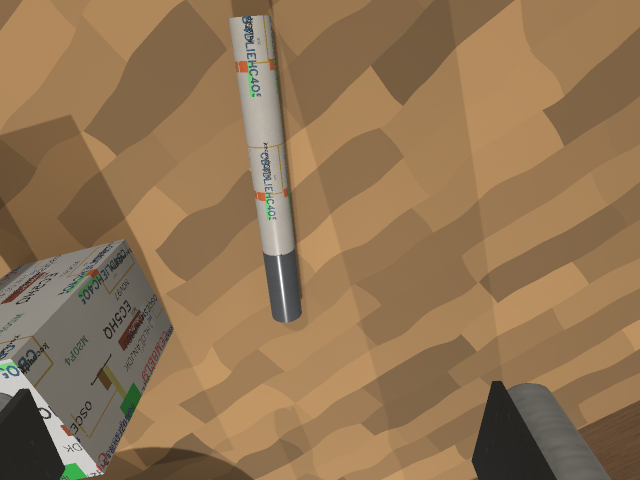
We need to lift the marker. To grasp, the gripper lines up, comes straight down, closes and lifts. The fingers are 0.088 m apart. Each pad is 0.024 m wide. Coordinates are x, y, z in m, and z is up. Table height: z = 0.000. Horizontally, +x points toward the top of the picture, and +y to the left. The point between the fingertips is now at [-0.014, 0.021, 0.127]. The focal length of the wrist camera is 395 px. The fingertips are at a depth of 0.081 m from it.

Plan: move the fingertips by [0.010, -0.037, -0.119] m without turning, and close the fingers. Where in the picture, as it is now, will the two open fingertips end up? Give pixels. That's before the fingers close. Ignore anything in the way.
[275, 189] and [464, 187]

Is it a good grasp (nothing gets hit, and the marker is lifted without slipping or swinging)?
No.

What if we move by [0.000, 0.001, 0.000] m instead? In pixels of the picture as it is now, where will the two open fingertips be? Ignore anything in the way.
[45, 430] and [476, 422]

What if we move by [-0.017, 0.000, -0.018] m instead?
[110, 414] and [442, 408]

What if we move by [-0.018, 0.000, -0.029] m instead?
[128, 382] and [431, 377]
